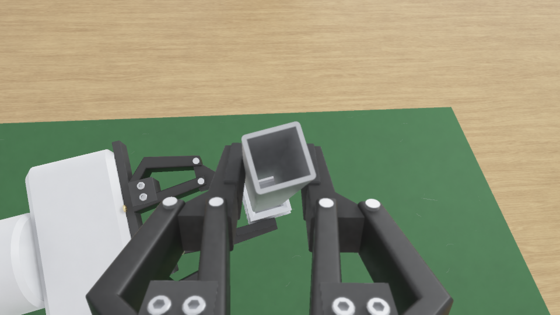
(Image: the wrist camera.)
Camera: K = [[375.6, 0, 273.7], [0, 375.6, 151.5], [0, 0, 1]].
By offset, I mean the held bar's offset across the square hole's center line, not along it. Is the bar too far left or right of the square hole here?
left
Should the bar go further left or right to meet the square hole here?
right
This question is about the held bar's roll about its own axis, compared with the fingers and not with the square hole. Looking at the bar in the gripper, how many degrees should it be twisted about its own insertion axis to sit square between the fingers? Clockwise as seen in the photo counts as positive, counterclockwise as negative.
17°
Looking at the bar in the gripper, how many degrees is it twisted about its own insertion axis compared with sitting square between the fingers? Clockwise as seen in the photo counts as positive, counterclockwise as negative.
-17°
